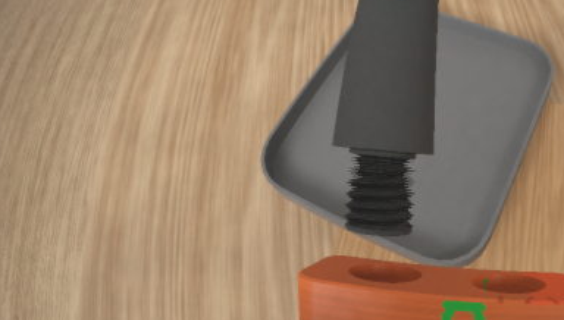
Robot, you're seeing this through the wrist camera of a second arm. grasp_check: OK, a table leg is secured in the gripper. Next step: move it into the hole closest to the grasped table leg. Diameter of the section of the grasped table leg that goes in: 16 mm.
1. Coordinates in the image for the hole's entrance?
(385, 272)
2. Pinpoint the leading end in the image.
(378, 230)
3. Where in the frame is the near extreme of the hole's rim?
(385, 282)
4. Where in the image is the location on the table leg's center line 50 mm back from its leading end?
(397, 14)
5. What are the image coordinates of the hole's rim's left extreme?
(348, 270)
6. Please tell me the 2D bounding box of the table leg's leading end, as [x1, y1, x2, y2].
[346, 224, 410, 236]
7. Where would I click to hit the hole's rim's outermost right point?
(421, 274)
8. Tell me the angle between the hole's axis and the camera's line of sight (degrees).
75°
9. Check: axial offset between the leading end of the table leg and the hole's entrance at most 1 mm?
no
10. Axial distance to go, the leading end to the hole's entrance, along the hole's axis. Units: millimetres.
10 mm
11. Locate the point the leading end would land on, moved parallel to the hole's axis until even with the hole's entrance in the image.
(376, 273)
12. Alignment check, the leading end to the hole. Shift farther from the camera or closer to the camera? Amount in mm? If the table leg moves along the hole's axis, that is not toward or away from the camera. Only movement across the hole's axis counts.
farther, 1 mm
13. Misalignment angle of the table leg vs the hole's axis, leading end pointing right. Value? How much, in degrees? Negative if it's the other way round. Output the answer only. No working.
0
